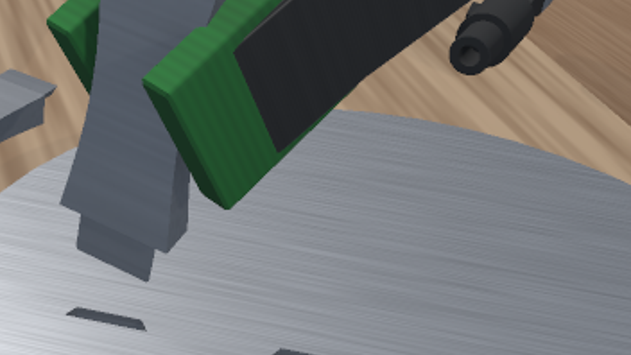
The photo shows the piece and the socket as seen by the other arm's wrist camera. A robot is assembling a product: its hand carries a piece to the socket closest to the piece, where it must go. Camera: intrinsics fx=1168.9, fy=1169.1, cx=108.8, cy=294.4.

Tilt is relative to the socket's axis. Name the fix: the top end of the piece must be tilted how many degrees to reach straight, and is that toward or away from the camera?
5 degrees away from the camera
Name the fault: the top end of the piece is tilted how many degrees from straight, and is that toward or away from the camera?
5 degrees toward the camera
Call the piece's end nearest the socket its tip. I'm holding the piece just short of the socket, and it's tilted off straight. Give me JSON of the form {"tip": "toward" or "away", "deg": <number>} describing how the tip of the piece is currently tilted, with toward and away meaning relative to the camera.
{"tip": "away", "deg": 5}
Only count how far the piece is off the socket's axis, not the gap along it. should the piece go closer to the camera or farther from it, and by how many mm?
closer to the camera, 1.4 mm
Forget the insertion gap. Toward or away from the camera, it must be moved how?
Toward the camera
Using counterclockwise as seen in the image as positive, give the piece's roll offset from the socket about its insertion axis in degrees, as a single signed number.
-15
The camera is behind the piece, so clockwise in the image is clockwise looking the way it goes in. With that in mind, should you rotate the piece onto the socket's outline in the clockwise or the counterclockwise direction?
Rotate it in the counterclockwise direction.
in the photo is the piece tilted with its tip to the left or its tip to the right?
left
